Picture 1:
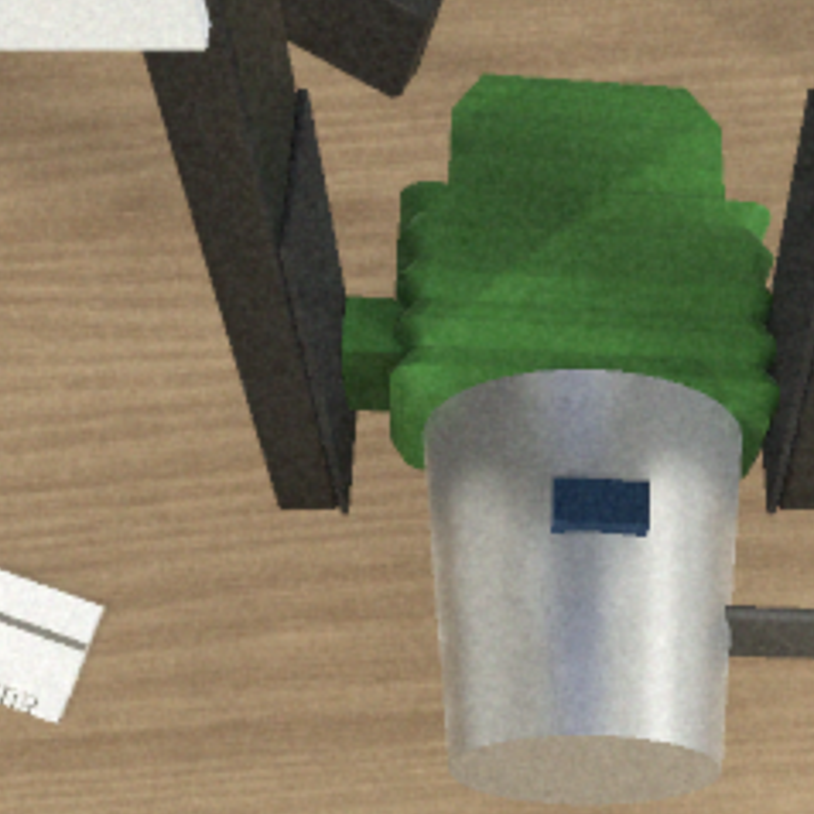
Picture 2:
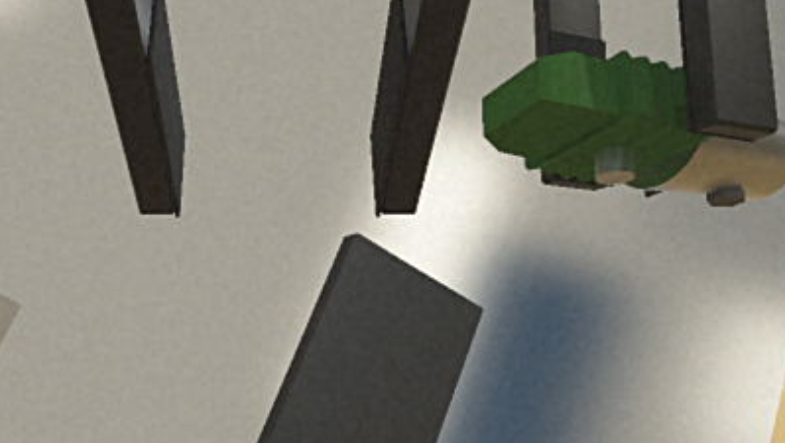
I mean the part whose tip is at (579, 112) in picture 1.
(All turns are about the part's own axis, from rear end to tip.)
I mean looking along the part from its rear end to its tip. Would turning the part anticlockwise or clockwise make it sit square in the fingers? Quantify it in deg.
anticlockwise, 6°
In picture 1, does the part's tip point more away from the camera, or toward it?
away
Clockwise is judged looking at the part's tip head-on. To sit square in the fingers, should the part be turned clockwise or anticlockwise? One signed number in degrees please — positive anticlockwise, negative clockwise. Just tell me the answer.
-6
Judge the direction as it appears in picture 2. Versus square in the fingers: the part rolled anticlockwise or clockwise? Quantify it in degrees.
anticlockwise, 6°
